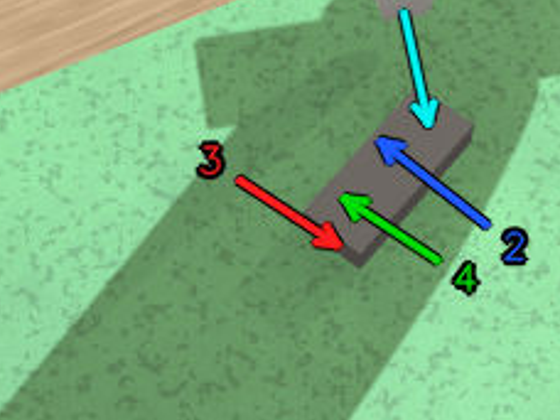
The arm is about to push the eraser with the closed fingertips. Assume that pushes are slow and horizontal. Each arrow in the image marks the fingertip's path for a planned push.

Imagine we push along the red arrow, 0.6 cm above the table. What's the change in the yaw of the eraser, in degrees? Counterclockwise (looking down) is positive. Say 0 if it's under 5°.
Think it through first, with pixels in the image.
The push goes from (239, 180) to (337, 244).
In the image, it goes mostly right.
The center of mass is at (388, 175).
The push's line passes below the center of mass.
Pushing right, below the center of mass, turns it counterclockwise.
Answer: 29
